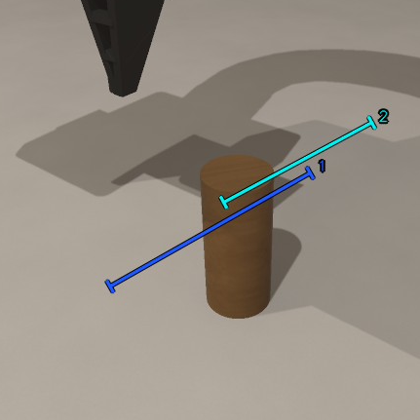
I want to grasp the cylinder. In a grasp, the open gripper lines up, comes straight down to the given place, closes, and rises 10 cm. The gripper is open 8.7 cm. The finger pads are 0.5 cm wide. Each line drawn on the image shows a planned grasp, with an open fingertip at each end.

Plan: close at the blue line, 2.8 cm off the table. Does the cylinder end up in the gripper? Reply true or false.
true
